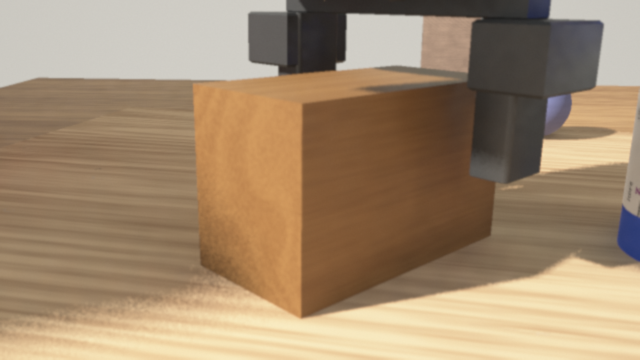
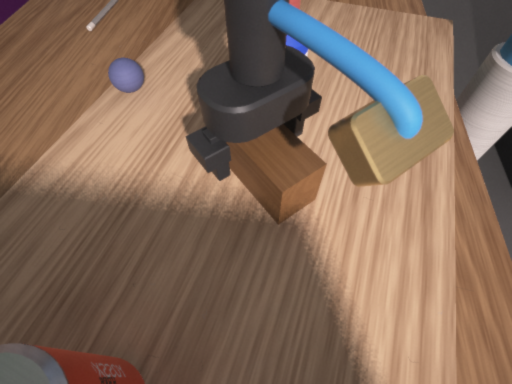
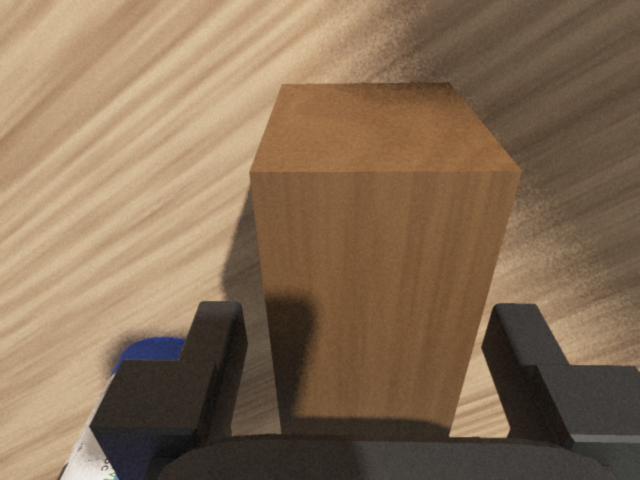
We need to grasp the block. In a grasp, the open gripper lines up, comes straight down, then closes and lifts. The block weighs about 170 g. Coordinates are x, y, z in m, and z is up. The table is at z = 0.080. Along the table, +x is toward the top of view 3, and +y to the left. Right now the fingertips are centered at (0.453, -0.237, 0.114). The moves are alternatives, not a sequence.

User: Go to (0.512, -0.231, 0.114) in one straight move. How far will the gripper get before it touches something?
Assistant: All the way

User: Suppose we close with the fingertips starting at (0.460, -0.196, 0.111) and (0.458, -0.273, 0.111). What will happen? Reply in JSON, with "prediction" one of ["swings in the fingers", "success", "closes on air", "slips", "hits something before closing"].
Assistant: {"prediction": "success"}

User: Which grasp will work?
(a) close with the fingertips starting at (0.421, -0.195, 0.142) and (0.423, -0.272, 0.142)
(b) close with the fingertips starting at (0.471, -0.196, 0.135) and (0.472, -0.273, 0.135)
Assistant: (b)

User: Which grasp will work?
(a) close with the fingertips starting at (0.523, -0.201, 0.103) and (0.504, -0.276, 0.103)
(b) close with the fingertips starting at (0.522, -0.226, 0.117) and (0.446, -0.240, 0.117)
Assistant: (a)

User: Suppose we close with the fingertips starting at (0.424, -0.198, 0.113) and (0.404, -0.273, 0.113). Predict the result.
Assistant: It slips out as the fingers close.

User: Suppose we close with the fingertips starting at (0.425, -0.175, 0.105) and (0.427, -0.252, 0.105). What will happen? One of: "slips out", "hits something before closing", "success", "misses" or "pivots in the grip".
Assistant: hits something before closing

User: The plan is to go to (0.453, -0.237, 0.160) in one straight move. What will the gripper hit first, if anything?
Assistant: Nothing

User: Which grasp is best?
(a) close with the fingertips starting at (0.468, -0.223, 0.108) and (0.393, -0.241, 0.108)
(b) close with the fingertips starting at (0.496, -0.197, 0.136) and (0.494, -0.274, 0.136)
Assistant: (b)
